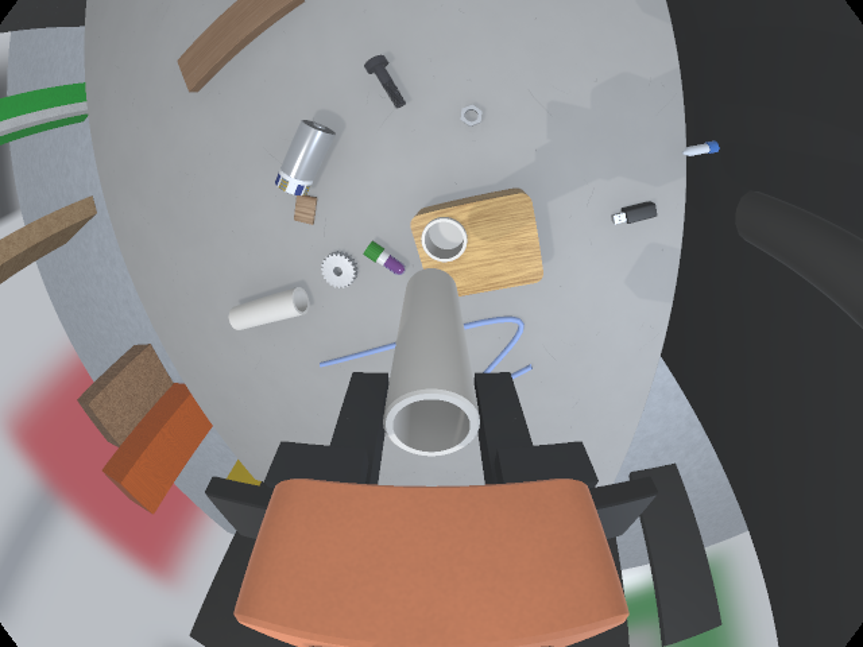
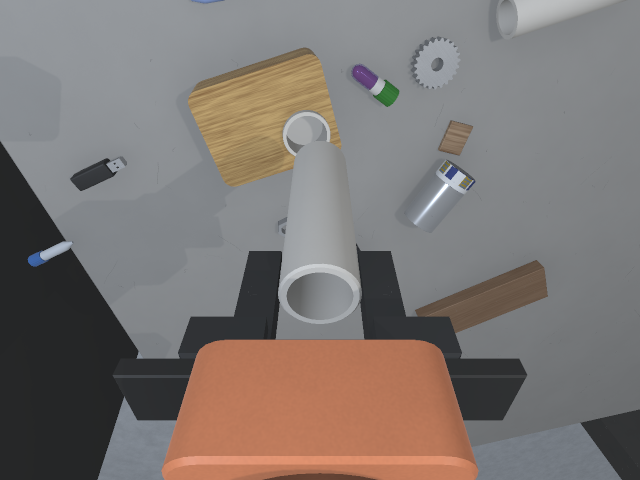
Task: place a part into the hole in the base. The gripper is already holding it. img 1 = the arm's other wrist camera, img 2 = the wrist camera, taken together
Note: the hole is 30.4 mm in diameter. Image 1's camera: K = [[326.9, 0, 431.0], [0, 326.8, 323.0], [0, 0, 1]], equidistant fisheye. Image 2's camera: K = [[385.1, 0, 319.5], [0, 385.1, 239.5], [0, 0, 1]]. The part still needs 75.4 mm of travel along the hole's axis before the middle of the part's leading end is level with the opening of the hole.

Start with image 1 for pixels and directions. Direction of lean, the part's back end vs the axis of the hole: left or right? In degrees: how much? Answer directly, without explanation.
right, 6.5 degrees
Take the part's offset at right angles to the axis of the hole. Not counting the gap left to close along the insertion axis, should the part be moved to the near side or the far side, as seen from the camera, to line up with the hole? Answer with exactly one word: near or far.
near
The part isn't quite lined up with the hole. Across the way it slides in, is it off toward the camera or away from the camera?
away
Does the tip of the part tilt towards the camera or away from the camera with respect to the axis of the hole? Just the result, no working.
away
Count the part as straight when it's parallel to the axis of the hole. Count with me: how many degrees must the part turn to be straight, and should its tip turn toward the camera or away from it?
5.1 degrees, toward the camera.
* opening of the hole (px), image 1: [443, 240]
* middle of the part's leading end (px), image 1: [431, 292]
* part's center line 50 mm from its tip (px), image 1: [431, 336]
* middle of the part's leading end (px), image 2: [320, 165]
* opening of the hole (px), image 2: [307, 136]
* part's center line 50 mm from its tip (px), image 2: [320, 213]
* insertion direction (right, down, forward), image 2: [-0.13, -0.55, 0.82]
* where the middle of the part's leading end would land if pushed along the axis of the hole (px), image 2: [306, 125]
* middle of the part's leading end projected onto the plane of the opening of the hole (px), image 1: [444, 251]
